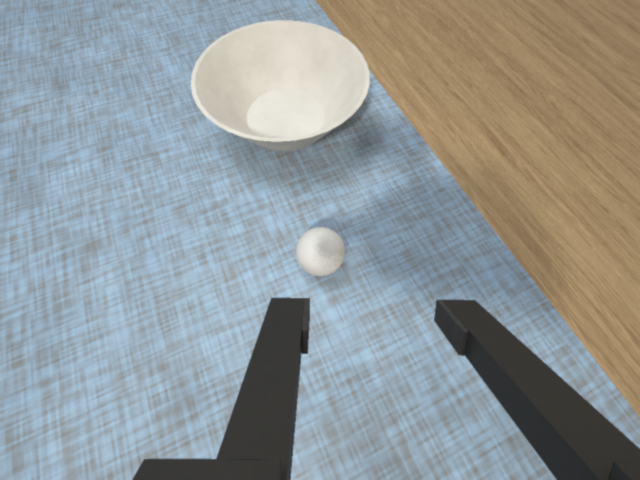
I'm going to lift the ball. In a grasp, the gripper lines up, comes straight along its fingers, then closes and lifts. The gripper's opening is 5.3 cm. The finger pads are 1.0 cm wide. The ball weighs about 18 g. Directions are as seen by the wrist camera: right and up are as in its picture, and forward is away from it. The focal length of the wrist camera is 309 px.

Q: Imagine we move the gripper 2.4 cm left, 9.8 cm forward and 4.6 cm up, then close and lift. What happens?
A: The fingers miss it, and close on air.

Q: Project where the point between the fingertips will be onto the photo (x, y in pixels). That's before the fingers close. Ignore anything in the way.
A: (317, 216)

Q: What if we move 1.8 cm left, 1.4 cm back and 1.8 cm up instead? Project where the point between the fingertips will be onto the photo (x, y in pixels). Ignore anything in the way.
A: (331, 270)

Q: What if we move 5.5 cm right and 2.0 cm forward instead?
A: (477, 299)

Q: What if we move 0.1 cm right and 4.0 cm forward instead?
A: (361, 292)
